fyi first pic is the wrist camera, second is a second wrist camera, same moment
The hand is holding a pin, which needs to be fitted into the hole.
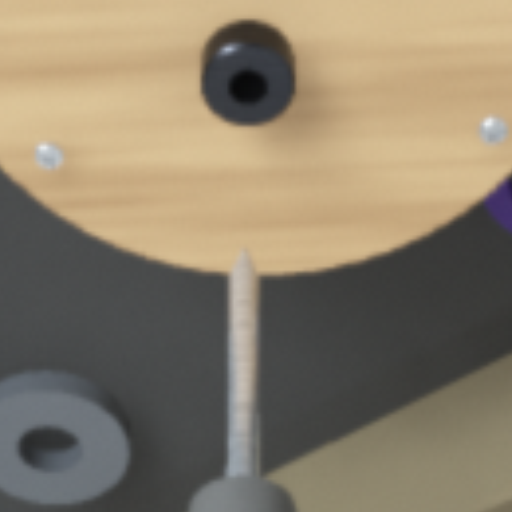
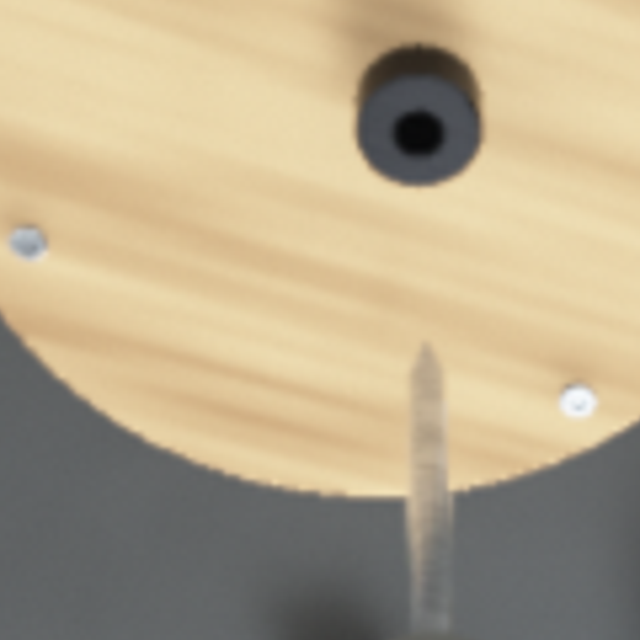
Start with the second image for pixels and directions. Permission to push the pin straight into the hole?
Yes. It's lined up and straight, so guide it straight in.
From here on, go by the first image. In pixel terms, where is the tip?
(244, 249)
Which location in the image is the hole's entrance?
(248, 87)
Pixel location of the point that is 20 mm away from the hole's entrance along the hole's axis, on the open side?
(248, 175)
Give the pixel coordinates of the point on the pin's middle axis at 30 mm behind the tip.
(243, 430)
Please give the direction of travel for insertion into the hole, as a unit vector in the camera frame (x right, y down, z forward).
[0.00, -0.72, 0.70]
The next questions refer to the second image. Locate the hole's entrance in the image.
(418, 134)
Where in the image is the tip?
(426, 342)
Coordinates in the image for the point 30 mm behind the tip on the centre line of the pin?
(430, 576)
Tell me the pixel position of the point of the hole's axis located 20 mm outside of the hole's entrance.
(419, 249)
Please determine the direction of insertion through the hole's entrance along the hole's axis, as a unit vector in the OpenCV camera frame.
[-0.01, -0.70, 0.71]
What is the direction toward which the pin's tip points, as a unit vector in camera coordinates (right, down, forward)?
[-0.01, -0.70, 0.72]
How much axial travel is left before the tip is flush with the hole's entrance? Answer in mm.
34 mm
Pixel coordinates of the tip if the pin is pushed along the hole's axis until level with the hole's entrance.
(425, 133)
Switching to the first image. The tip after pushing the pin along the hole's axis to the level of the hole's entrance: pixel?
(243, 89)
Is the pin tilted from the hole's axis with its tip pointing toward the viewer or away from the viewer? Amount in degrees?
0 degrees
